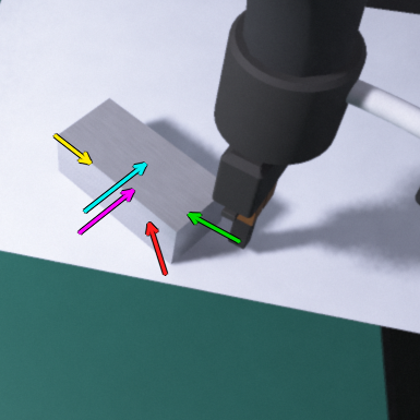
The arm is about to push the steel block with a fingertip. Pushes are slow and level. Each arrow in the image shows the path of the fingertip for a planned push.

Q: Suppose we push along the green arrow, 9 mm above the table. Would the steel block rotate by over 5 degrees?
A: No
